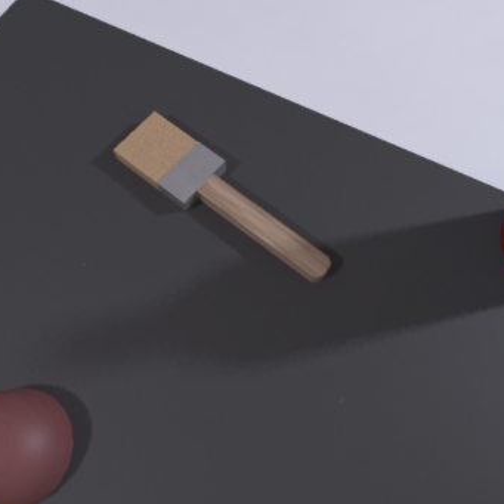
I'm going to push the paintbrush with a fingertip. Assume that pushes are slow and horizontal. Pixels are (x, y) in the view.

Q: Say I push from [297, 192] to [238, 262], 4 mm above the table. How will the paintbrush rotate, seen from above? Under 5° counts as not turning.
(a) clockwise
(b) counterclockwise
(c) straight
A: a
